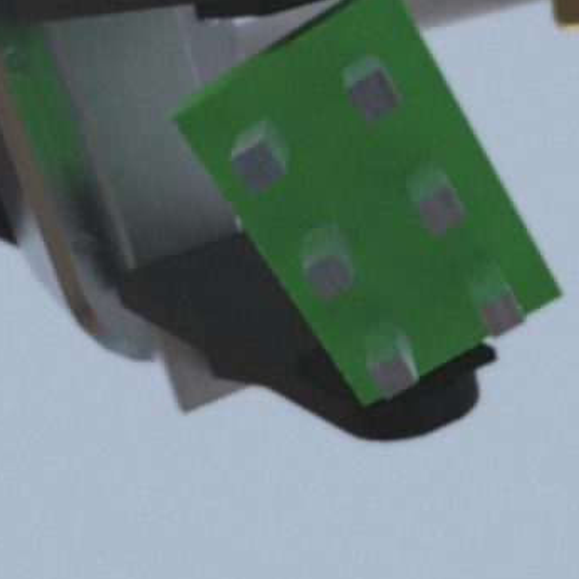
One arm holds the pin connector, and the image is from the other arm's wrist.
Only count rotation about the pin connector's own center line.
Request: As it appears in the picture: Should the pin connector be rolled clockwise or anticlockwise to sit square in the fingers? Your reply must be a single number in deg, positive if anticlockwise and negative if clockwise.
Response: -18
